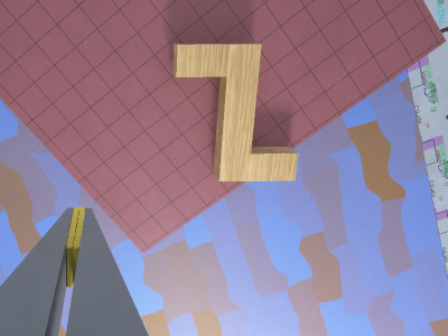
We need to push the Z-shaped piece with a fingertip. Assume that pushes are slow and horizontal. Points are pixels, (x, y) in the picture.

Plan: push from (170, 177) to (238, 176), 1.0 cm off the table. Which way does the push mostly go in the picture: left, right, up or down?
right

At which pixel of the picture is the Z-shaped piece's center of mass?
(235, 113)

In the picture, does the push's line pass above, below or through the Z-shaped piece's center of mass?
Below it

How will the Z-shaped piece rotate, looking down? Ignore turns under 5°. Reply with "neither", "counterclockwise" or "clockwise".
counterclockwise
